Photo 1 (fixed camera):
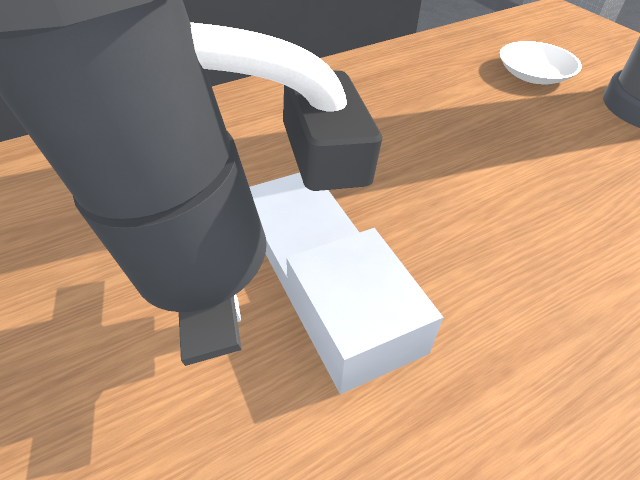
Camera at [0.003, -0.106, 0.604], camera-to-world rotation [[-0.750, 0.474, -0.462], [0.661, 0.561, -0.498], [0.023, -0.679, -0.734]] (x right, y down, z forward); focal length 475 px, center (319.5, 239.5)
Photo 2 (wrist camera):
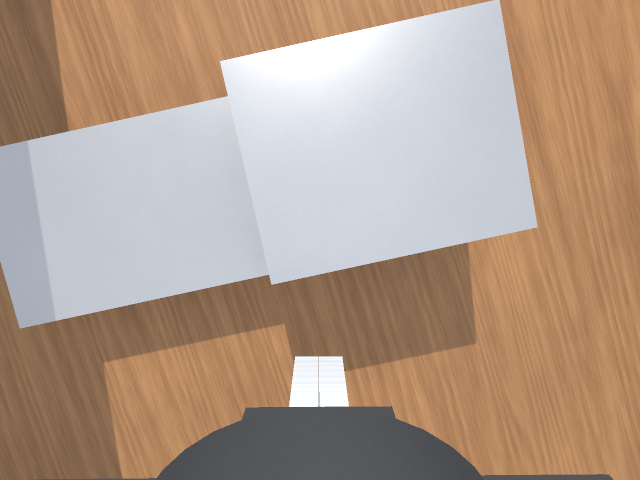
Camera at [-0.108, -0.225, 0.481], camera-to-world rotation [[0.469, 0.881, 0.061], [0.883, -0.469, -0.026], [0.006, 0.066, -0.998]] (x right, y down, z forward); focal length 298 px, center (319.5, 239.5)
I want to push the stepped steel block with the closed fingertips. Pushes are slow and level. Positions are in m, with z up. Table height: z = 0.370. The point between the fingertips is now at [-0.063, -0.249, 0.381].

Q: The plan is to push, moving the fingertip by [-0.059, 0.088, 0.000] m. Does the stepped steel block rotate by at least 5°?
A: Yes

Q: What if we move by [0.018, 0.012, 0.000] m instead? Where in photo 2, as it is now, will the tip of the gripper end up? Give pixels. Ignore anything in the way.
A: [373, 398]

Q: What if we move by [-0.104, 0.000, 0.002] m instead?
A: [165, 92]
